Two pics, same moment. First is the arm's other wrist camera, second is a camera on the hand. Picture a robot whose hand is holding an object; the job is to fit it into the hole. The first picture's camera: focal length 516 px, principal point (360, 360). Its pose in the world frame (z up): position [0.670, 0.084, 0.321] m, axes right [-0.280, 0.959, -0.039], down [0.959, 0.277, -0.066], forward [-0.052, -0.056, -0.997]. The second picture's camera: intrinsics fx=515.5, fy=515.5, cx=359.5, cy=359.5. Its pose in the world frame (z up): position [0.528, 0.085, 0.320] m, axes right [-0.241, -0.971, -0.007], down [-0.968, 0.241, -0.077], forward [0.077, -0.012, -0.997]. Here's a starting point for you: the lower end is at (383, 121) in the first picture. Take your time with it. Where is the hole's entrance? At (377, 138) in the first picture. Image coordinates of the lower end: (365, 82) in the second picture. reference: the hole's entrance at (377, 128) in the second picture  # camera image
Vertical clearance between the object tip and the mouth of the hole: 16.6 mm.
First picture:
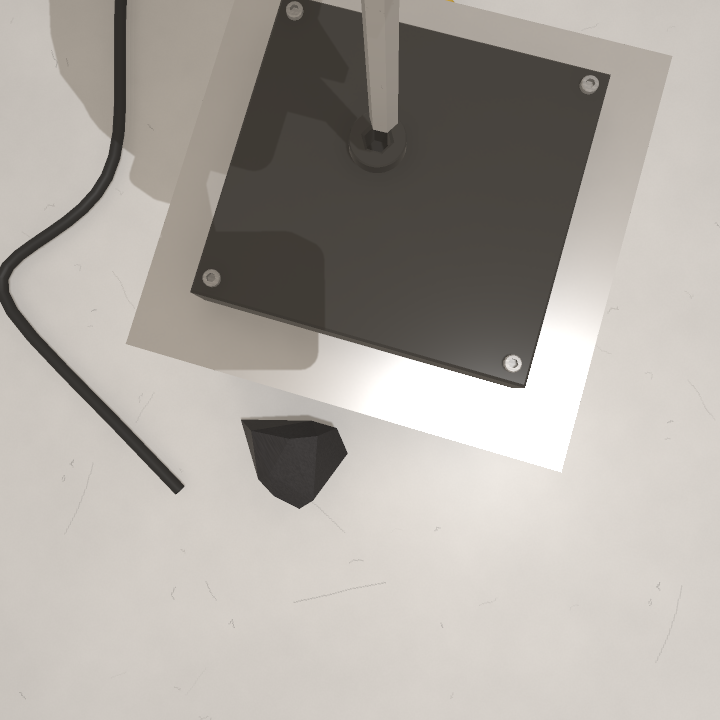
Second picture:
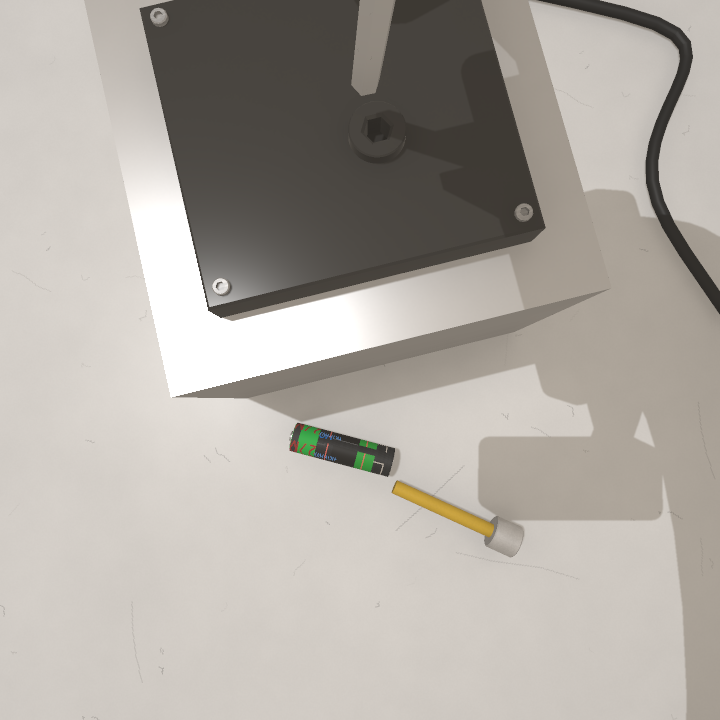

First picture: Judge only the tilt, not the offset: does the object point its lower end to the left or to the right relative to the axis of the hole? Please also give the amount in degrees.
Right, 2°

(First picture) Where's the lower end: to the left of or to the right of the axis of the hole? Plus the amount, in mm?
Right, 1.6 mm

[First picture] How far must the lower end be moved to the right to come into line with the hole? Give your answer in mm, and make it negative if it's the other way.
-1.6

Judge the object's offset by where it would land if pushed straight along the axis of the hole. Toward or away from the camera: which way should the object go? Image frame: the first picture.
Away from the camera

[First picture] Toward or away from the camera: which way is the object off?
Toward the camera

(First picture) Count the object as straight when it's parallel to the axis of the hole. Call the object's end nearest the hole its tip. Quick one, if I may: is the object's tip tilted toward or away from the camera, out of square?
Toward

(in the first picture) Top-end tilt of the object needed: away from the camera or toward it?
The top end needs tilting 6° toward the camera.

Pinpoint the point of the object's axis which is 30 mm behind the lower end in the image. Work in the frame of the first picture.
(380, 23)

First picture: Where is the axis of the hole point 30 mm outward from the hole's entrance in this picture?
(376, 72)

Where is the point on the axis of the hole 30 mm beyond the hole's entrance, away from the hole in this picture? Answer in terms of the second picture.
(380, 58)

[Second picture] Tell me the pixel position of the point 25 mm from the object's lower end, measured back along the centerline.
(375, 17)

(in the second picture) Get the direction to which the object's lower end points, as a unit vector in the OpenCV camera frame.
[-0.07, 0.00, 1.00]

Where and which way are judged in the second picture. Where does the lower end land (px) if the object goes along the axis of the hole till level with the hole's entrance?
(365, 118)

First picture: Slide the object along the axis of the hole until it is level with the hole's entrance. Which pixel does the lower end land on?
(383, 152)
